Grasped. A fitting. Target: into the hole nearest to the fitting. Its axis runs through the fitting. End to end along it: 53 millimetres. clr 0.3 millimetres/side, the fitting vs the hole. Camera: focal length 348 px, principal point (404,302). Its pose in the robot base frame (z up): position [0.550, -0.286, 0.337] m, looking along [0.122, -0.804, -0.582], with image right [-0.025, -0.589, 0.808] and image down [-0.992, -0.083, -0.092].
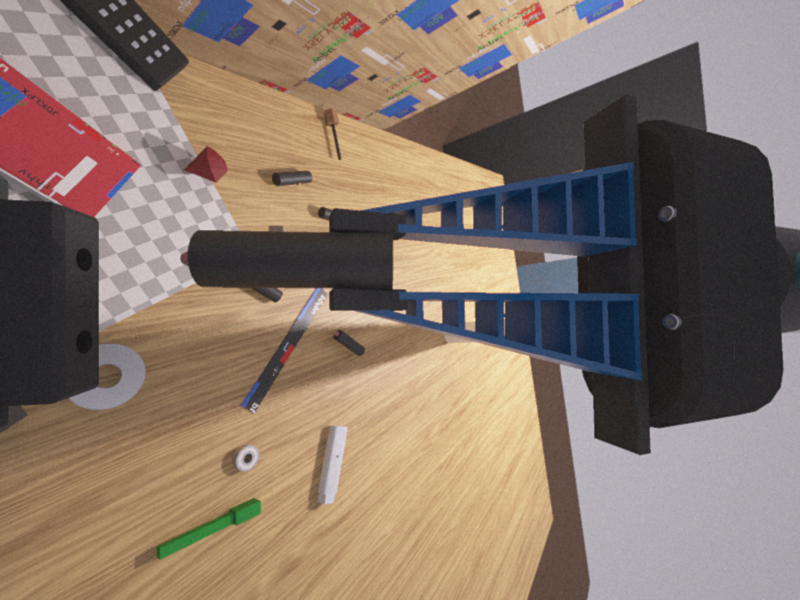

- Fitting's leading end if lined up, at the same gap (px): (187,261)
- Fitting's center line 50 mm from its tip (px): (380,261)
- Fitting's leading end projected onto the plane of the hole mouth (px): (75,256)
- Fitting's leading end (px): (183,258)
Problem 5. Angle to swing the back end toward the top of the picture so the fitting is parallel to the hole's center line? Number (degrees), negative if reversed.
-1
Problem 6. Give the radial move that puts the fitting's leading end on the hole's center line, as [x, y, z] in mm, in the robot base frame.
[-0.1, -2.0, -2.2]
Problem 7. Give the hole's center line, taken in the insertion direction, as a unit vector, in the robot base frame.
[0.00, 0.74, -0.67]
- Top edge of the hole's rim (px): (83,247)
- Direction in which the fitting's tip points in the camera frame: [-1.00, -0.01, -0.06]
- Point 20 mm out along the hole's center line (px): (174,261)
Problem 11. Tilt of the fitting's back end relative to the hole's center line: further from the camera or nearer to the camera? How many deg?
Nearer, 8°
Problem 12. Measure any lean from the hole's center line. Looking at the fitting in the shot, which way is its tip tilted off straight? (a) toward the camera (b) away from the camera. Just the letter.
b
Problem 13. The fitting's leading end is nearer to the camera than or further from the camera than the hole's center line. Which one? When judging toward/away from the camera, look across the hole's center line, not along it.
Nearer
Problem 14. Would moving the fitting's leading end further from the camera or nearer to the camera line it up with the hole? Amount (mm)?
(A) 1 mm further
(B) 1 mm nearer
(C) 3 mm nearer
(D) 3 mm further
D
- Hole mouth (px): (84,259)
